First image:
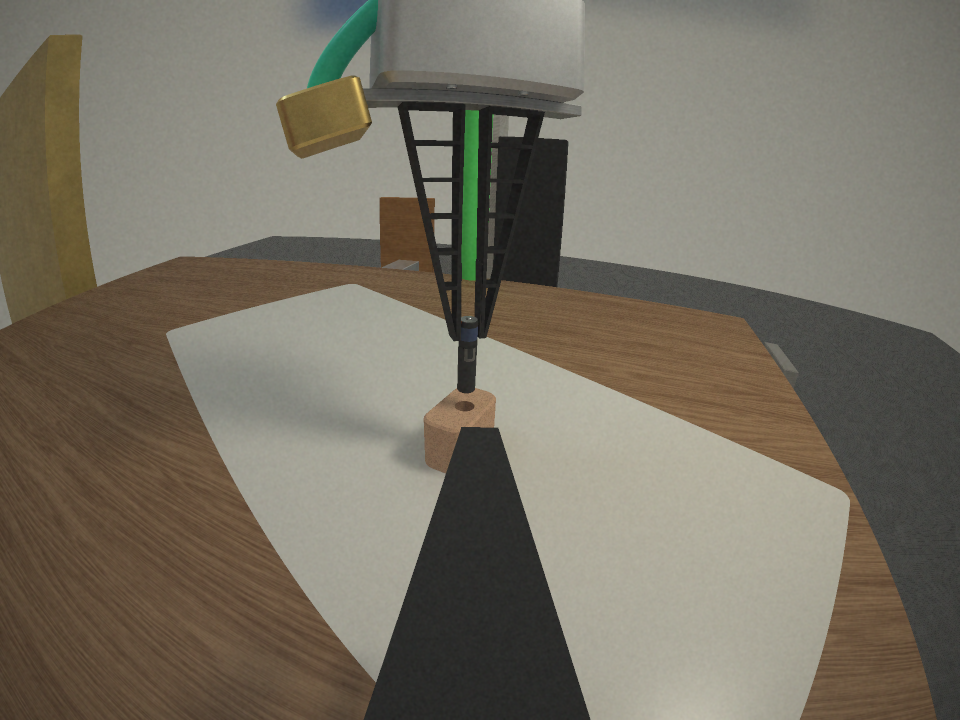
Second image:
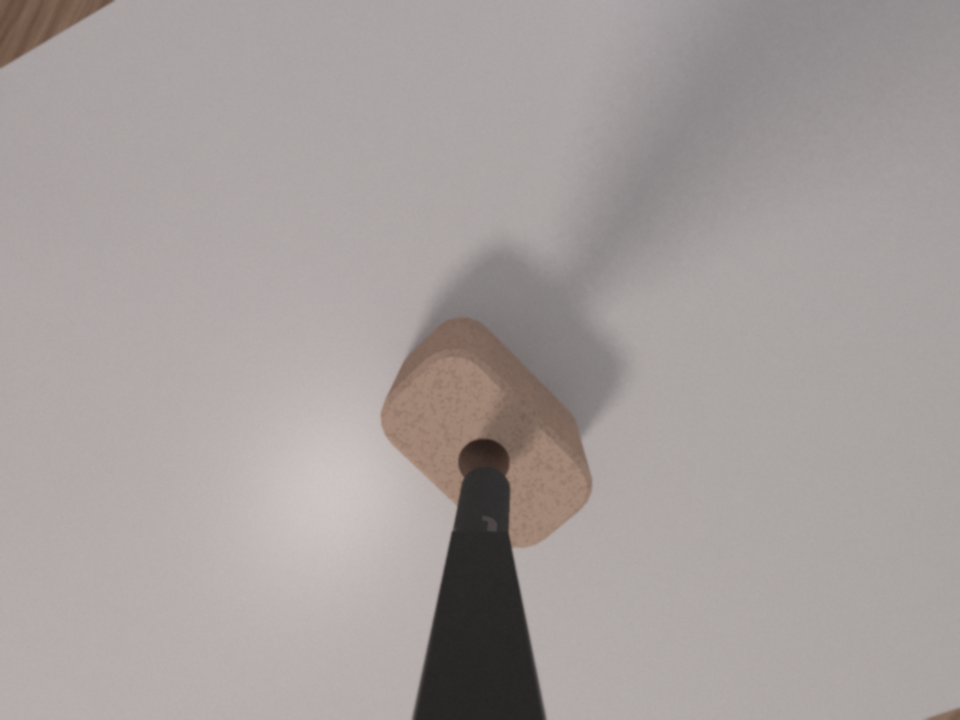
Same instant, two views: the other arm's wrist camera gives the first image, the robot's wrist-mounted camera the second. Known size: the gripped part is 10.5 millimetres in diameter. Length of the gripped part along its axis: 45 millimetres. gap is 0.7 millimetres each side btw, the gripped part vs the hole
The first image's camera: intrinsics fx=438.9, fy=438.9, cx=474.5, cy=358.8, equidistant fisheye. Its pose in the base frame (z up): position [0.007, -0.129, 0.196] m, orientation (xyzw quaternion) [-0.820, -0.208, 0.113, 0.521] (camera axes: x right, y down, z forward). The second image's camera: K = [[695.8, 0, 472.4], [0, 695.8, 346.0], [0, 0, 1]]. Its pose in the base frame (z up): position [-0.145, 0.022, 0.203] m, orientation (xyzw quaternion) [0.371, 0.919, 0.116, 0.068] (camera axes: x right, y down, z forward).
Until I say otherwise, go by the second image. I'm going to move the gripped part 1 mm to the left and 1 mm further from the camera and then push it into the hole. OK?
No. That move goes the wrong way. Shift the gripped part 1 mm to the left and 1 mm nearer to the camera. Then push it straight in.

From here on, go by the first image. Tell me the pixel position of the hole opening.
[464, 406]

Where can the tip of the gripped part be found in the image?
[466, 389]

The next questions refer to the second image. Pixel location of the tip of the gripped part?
[485, 488]

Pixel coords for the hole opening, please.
[483, 462]

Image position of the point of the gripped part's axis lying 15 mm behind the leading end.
[481, 525]

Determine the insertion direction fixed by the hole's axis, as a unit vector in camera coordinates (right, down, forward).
[0.04, -0.26, 0.96]

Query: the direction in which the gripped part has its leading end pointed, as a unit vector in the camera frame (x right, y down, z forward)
[0.07, -0.26, 0.96]

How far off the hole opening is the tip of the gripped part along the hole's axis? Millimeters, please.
11 mm

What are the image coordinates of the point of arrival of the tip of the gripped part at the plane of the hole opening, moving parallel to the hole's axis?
[486, 466]

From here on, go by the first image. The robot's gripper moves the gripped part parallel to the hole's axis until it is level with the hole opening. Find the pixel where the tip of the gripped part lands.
[465, 405]
